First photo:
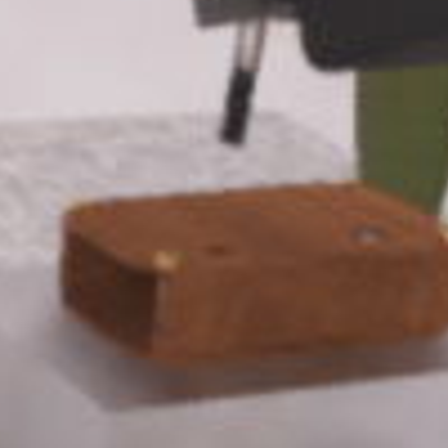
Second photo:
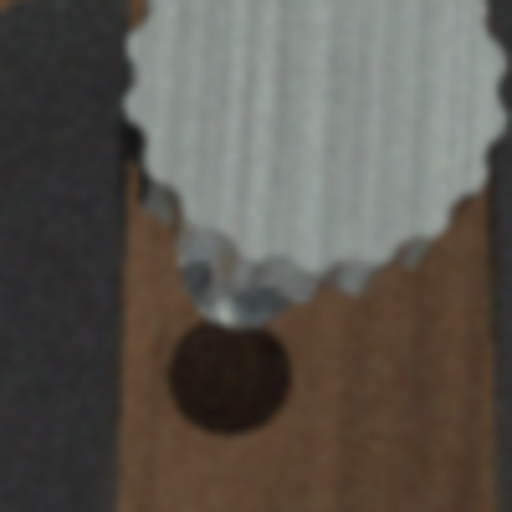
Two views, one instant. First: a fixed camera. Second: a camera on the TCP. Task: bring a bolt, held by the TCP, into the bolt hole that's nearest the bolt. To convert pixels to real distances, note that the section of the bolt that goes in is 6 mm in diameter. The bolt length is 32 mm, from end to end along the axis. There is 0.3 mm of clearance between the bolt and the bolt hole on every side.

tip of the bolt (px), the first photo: x=230, y=143
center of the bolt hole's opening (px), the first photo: x=219, y=247
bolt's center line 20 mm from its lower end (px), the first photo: x=248, y=45
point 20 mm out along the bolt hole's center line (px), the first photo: x=228, y=152
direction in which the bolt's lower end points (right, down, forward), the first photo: [-0.15, 0.94, 0.31]
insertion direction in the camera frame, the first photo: [-0.05, 0.93, 0.35]
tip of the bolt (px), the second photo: x=241, y=266
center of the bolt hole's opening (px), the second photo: x=229, y=372
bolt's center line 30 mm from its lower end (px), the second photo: x=311, y=98
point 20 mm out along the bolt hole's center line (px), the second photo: x=219, y=291
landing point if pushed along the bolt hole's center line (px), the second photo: x=249, y=356
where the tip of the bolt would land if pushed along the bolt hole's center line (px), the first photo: x=221, y=245

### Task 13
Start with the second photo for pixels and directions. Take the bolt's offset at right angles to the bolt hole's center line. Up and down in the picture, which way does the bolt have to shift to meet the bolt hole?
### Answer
Down

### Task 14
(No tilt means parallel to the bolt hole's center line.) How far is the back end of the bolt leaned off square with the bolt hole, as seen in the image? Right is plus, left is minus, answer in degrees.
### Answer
6°
